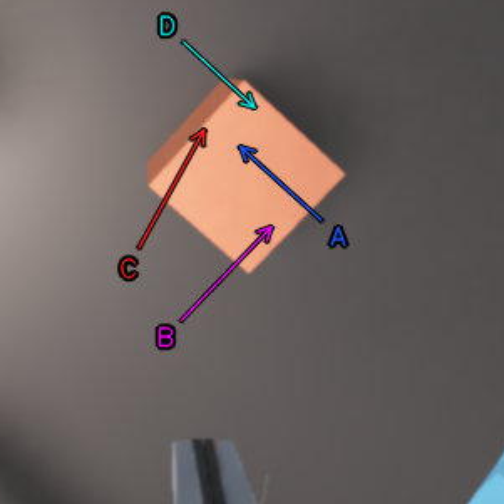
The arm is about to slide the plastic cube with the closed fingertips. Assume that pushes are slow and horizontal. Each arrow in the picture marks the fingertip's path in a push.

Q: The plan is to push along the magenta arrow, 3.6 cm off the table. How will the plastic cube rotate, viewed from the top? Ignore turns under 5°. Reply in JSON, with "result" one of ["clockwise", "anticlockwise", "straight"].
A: {"result": "anticlockwise"}
